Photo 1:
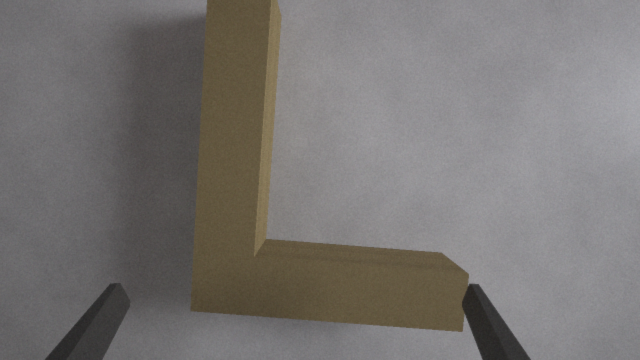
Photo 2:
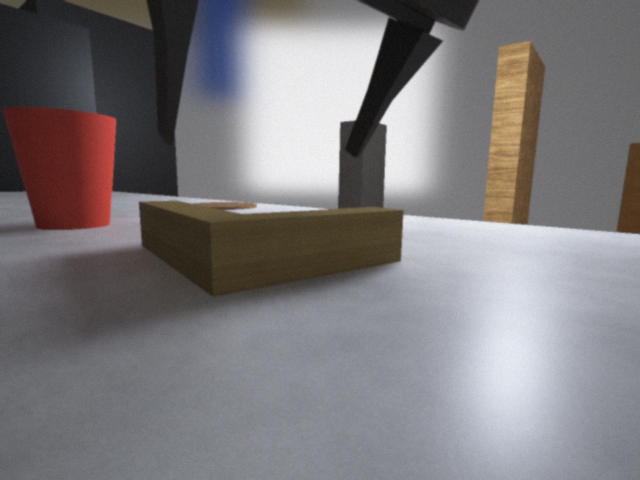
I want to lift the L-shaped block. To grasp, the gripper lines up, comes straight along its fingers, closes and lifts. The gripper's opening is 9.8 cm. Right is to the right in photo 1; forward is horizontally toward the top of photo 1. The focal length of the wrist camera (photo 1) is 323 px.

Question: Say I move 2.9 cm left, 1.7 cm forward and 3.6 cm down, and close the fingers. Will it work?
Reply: Yes.

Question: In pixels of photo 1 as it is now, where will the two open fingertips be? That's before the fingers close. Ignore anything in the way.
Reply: (104, 212) and (352, 212)

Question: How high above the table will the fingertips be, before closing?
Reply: 2.2 cm

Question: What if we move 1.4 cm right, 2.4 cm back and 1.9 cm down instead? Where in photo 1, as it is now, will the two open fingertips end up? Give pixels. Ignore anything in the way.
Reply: (200, 335) and (478, 336)

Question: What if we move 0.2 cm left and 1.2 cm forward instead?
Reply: (115, 250) and (458, 251)

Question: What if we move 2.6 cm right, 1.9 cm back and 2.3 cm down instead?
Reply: (236, 318) and (505, 318)
